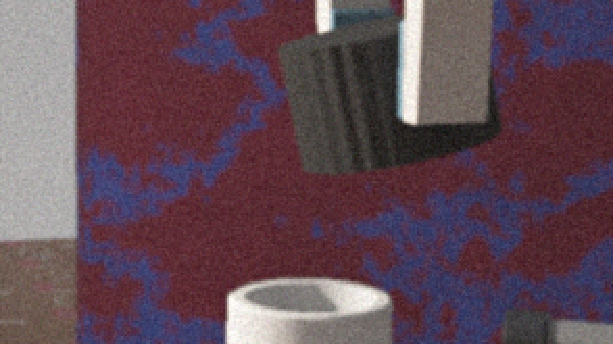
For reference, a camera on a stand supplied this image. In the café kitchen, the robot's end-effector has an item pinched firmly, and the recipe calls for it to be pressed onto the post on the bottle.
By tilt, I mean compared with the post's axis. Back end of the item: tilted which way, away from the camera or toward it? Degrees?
Toward the camera, 2°
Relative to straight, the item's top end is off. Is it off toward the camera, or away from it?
toward
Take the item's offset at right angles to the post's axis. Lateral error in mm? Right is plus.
16.5 mm
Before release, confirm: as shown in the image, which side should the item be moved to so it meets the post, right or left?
Left
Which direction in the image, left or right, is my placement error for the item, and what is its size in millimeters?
Right, 16.5 mm
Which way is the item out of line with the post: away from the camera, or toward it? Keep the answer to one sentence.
It is out of line away from the camera.
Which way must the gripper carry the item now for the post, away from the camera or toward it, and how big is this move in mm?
Toward the camera, 5.8 mm.
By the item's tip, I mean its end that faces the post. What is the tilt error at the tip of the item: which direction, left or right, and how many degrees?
Right, 13°
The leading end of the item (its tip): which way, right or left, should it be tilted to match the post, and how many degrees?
Left, 13°
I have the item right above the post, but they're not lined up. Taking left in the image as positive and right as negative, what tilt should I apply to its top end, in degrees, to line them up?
-13°
